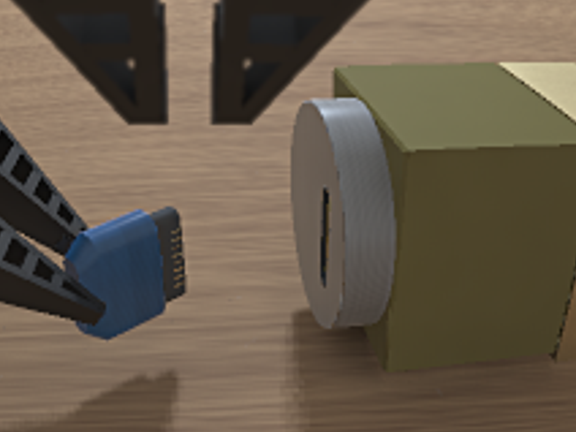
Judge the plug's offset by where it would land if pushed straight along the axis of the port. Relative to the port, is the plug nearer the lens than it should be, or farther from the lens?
Farther
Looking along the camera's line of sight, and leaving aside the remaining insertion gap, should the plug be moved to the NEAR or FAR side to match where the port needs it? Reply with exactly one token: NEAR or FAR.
NEAR
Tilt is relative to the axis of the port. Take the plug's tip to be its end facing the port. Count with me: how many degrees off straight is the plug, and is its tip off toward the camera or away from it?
27.4 degrees, away from the camera.
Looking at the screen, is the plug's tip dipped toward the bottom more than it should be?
No
